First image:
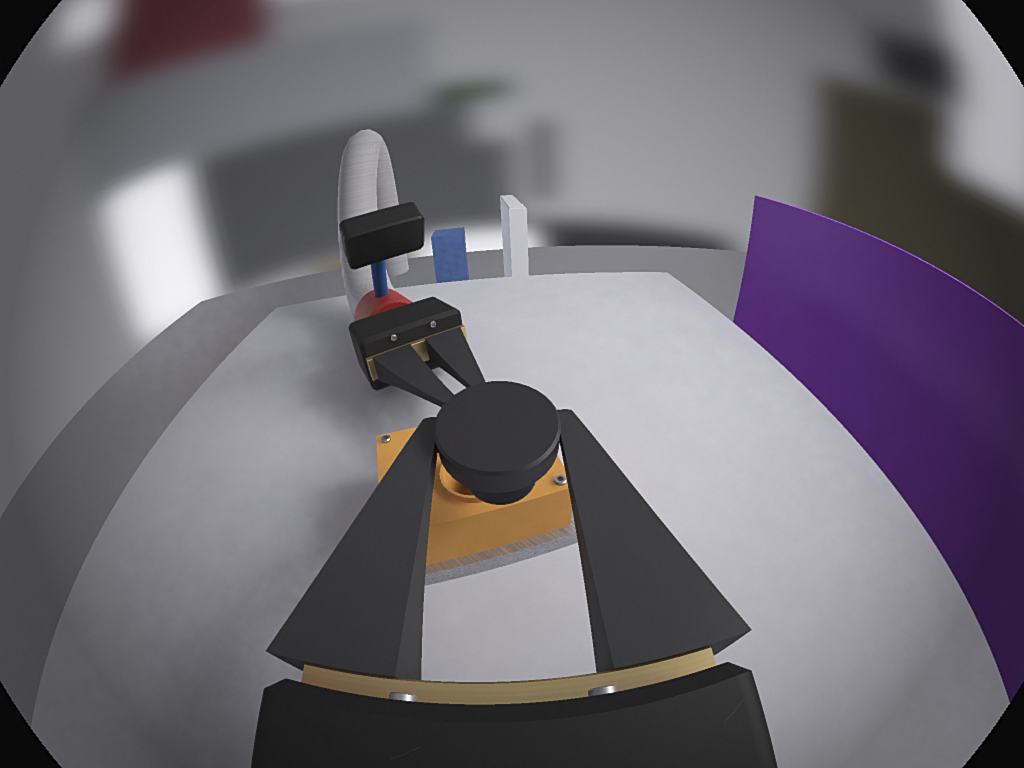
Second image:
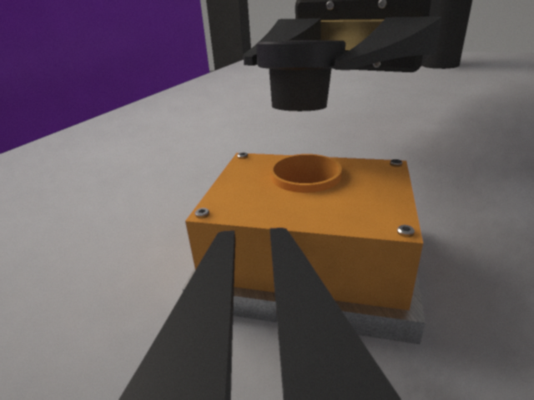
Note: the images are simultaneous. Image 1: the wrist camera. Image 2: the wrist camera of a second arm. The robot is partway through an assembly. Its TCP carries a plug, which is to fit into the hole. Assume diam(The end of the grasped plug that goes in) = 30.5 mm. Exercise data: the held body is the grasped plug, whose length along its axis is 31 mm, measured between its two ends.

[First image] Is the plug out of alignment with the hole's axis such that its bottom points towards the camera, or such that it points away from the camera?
Away
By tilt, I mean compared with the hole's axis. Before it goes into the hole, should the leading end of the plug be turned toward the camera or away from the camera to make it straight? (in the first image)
toward
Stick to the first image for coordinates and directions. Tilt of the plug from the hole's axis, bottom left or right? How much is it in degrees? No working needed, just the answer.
0°
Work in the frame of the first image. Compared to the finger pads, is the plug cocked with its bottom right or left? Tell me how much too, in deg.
Left, 1°
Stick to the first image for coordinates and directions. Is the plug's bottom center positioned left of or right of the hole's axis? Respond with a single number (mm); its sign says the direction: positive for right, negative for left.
11.1
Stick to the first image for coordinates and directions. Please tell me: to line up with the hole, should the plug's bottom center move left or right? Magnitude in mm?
Left, 11.1 mm
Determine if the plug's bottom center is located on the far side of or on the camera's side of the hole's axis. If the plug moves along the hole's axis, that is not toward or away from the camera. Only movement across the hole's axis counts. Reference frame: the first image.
Camera's side
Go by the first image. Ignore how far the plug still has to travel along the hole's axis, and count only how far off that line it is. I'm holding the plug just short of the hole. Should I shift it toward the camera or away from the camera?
I should shift it away from the camera.
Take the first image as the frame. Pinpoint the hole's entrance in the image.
(474, 470)
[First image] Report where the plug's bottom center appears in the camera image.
(500, 474)
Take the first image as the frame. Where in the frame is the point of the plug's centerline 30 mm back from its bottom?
(496, 422)
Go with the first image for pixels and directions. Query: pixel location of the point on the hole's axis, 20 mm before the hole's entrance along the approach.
(469, 440)
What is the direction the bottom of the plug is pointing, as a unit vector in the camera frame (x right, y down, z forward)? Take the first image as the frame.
[0.02, 0.75, 0.66]
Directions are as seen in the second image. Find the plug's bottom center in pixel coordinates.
(299, 106)
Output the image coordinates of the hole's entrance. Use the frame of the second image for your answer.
(305, 168)
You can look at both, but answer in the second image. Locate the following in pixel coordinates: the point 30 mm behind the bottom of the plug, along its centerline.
(300, 42)
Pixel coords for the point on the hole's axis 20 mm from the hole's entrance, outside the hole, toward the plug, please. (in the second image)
(305, 128)
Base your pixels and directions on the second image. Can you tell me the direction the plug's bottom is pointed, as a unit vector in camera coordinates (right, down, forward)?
[0.01, 0.91, 0.41]
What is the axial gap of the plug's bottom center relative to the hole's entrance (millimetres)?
22.3 mm
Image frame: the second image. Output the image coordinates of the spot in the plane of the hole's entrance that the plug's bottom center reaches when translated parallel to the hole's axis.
(299, 146)
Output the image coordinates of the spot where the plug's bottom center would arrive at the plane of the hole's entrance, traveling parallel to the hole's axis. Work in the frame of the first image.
(504, 507)
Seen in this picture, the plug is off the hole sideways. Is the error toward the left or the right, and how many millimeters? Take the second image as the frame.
Toward the left, 3.0 mm
